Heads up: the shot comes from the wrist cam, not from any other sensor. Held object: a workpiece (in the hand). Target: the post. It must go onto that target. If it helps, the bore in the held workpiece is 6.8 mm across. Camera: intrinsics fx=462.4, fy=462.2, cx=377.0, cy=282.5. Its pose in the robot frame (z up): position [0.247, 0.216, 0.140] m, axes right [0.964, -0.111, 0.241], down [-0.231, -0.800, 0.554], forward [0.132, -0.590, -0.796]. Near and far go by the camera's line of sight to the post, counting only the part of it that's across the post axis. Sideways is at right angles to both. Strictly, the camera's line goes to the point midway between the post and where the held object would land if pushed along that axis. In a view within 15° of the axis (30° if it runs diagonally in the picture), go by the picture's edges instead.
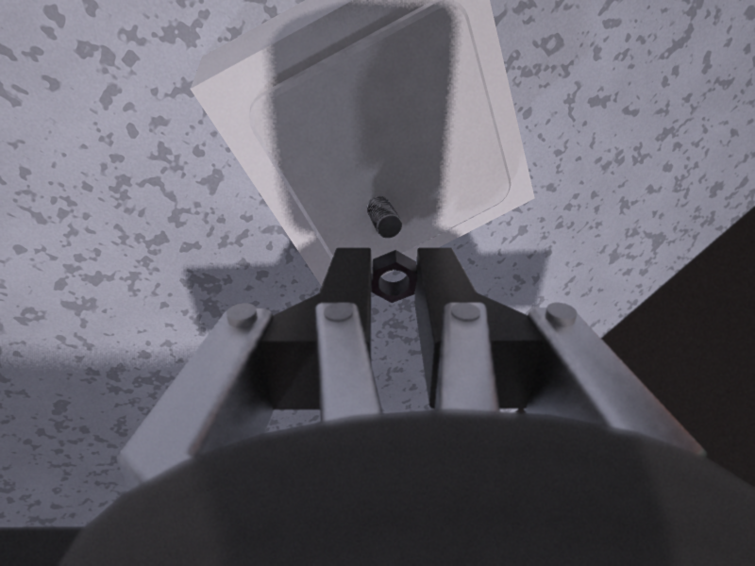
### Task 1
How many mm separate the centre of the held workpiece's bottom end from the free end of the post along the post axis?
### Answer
3 mm
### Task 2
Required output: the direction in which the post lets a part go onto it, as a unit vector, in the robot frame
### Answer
[0.00, 0.00, -1.00]
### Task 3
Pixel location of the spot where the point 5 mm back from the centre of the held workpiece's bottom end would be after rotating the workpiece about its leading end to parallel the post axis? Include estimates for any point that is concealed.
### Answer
(399, 282)
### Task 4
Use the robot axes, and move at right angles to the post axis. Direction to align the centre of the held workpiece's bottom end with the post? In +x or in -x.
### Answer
+x
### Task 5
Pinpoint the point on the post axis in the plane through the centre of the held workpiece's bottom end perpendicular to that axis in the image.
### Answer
(393, 233)
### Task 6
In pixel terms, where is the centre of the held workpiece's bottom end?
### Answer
(393, 269)
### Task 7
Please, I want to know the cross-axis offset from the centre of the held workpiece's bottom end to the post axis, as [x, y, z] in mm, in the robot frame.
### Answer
[0.9, 9.3, 0.0]
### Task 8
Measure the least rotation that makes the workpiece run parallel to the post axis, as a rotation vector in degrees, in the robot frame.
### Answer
[0, 14, 0]
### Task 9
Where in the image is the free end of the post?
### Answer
(389, 226)
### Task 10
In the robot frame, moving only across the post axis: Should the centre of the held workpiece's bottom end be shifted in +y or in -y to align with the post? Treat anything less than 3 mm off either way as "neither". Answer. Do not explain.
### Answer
+y
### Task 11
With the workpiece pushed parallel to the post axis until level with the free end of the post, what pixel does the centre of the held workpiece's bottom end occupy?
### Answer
(389, 263)
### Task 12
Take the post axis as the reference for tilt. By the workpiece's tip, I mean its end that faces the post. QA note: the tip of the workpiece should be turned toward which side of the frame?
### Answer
Left
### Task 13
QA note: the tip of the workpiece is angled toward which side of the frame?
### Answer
Right
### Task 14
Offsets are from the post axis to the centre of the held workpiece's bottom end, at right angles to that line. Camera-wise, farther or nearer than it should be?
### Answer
Farther
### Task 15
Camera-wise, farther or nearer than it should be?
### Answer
Farther
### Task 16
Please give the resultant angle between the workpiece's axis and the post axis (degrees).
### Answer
14
